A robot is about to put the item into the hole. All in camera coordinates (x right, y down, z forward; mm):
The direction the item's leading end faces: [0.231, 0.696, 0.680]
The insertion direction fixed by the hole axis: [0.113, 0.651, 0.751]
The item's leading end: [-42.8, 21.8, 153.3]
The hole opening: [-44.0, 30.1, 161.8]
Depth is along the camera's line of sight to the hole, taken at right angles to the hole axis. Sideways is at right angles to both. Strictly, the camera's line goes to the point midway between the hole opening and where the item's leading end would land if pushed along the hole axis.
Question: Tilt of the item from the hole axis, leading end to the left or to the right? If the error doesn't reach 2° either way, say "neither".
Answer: right
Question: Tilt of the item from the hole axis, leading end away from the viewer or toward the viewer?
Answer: toward
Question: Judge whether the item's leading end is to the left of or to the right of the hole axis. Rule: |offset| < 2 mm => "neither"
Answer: right
